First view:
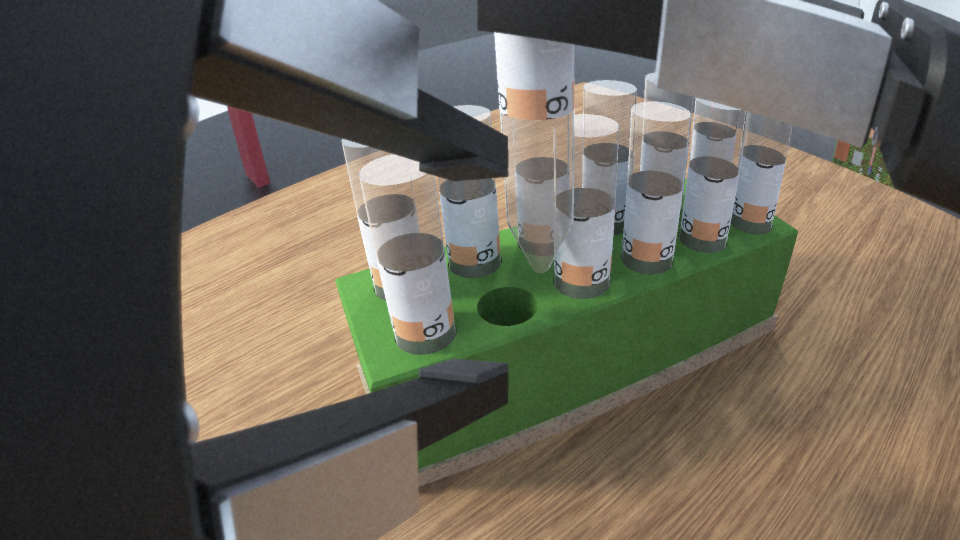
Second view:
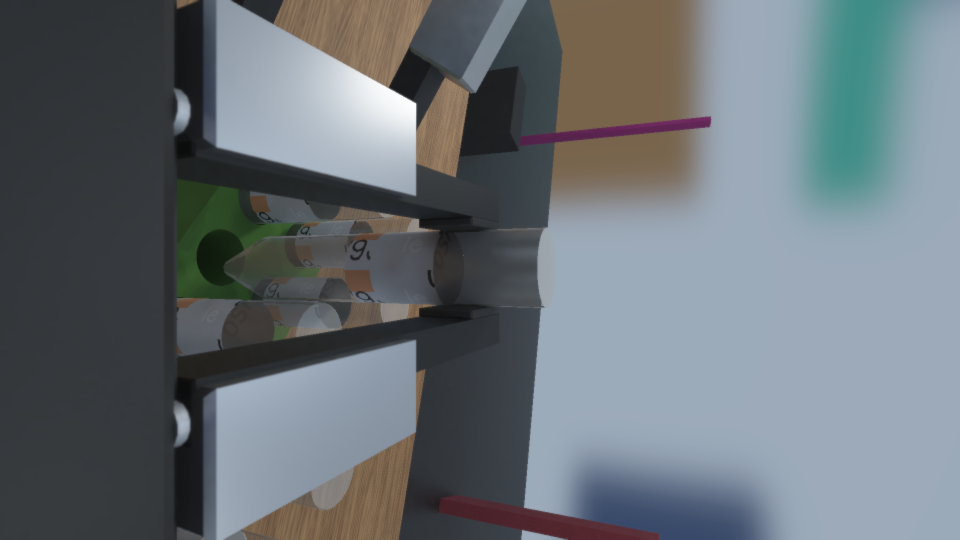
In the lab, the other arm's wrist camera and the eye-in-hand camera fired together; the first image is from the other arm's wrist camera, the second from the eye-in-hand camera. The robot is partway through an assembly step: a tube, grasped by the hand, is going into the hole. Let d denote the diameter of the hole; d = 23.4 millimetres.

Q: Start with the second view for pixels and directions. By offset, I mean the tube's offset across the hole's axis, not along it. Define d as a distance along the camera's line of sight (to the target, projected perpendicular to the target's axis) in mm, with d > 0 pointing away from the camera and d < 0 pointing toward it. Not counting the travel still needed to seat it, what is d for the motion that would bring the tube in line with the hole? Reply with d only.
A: 12

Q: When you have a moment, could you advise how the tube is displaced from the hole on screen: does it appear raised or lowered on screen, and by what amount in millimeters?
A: Lowered, 4 mm

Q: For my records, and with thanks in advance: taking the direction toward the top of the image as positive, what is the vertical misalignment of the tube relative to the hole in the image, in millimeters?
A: -4 mm
